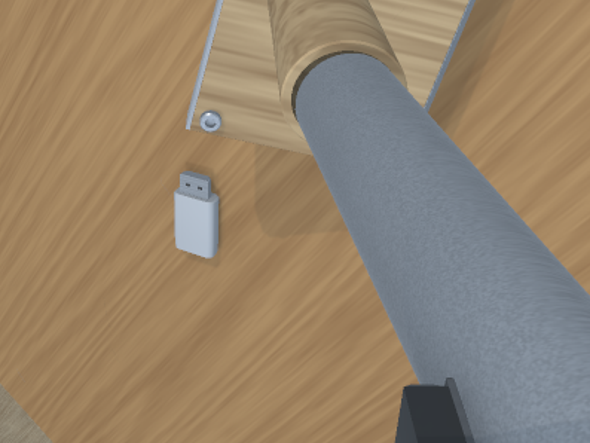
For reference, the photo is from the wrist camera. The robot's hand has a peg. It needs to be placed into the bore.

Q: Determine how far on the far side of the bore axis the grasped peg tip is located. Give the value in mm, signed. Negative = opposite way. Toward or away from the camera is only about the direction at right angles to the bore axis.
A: -0.9

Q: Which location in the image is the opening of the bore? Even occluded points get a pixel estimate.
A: (344, 98)

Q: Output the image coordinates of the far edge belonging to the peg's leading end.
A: (354, 132)

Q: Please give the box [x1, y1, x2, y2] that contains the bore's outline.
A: [291, 51, 397, 143]

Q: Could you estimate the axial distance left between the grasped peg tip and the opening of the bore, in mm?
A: 1.3 mm

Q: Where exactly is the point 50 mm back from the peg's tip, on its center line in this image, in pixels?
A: (463, 280)

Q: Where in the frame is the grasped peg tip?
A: (344, 98)

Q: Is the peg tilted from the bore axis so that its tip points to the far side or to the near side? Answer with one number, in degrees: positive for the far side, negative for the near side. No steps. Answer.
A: 3

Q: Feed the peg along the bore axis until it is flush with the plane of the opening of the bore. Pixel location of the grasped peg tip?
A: (343, 94)
